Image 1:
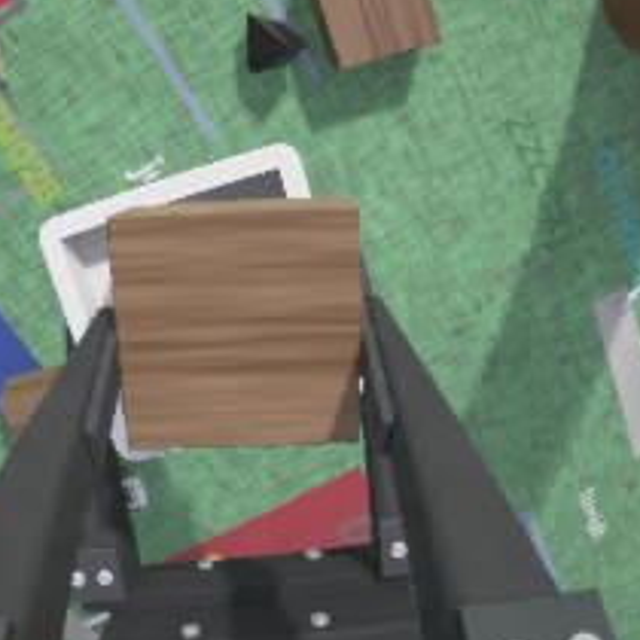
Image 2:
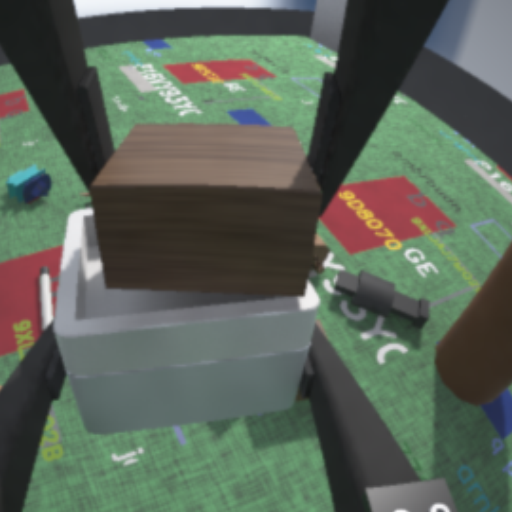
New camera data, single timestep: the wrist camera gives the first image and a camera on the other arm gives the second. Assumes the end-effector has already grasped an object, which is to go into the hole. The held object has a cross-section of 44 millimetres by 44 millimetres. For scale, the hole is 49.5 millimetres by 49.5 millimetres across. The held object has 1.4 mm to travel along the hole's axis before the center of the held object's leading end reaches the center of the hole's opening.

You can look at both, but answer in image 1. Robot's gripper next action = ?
Twist the object 14.5 degrees counterclockwise, as seen from its tail end. Move the object 8.8 mm left and 2.1 mm toward the bottom of the picture. Then push it straight in.
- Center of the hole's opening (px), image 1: (201, 311)
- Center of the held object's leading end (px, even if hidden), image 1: (242, 303)
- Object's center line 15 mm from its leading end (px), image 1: (239, 320)
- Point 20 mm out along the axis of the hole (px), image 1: (193, 333)
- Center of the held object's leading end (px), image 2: (209, 241)
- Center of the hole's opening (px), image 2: (174, 248)
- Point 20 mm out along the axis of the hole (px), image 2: (172, 176)
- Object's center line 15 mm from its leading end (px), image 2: (209, 188)
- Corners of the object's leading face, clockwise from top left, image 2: (142, 203), (285, 208), (302, 297), (108, 289)
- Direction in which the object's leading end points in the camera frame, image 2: [0.03, 0.73, 0.68]
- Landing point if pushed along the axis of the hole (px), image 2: (209, 246)
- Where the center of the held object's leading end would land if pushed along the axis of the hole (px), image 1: (242, 302)
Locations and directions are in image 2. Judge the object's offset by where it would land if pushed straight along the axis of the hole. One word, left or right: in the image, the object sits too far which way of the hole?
right
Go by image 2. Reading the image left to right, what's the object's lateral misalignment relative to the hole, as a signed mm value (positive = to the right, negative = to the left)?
+9.0 mm
